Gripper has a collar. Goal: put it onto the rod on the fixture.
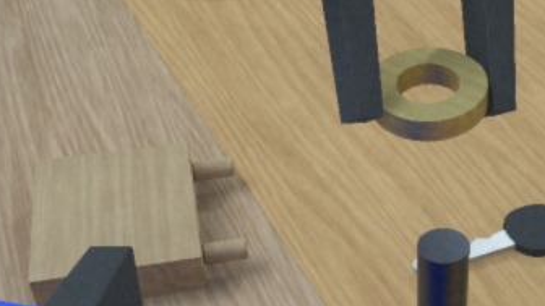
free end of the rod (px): [443, 245]
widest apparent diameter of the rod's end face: 53 px
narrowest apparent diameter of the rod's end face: 35 px
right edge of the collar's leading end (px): [487, 103]
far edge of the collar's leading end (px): [429, 68]
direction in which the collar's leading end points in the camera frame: [0.00, 0.70, 0.72]
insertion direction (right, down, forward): [-0.04, 0.75, 0.66]
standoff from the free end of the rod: 31 mm
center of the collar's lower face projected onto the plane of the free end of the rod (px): [427, 217]
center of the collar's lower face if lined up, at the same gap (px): [446, 130]
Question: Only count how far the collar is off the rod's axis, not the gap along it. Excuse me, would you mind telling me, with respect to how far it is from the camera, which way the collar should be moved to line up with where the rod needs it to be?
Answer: Nearer the camera
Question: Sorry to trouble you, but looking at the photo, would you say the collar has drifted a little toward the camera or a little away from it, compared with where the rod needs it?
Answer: away
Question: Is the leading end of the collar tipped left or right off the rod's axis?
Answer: right
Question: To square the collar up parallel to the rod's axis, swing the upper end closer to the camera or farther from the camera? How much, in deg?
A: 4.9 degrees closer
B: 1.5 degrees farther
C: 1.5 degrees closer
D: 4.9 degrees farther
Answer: D
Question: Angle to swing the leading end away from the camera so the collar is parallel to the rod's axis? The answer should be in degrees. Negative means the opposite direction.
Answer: -4.9
